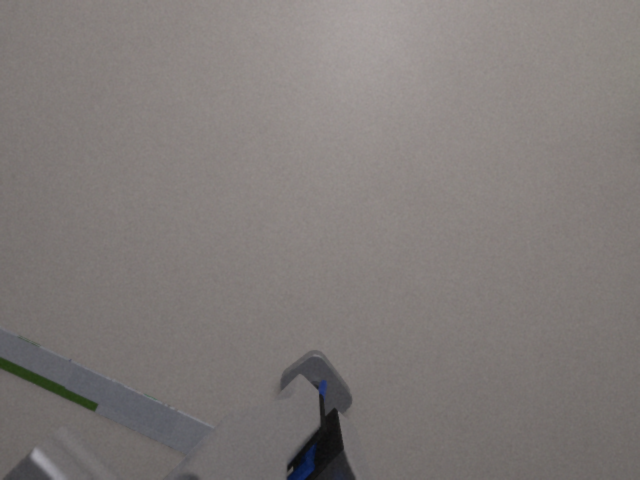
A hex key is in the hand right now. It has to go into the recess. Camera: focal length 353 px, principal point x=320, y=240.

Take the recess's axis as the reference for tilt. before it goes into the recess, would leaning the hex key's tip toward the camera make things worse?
no

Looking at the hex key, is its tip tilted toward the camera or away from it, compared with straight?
away

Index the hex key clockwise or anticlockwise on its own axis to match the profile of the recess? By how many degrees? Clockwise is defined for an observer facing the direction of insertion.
Hard to tell from this view: probably between 21.0° clockwise and 10.0° anticlockwise. A closer look or another angle would help.

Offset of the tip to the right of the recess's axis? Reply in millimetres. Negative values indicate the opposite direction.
3.9

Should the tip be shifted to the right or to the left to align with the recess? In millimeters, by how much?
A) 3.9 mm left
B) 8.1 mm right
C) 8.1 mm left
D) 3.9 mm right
A

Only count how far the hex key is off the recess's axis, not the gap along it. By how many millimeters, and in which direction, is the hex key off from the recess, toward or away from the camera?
2.5 mm toward the camera

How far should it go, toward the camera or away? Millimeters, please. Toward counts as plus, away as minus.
-2.5 mm

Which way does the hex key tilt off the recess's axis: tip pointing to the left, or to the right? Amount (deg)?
right, 6.2°

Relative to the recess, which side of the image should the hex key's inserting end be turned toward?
Left

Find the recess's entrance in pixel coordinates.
x=314, y=388

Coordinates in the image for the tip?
x=323, y=383

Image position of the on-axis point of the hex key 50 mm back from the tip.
x=310, y=444

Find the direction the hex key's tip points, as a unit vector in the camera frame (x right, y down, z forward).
[0.08, 0.06, 0.99]

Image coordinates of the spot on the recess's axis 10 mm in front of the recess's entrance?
x=315, y=398

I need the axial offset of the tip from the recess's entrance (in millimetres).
1.7 mm

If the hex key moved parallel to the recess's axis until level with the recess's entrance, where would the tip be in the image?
x=323, y=381
